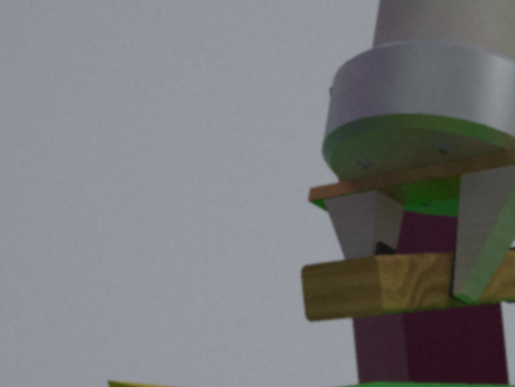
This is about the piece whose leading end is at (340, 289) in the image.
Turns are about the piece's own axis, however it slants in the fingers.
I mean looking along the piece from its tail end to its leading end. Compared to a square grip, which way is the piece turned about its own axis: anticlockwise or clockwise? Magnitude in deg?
0.0°
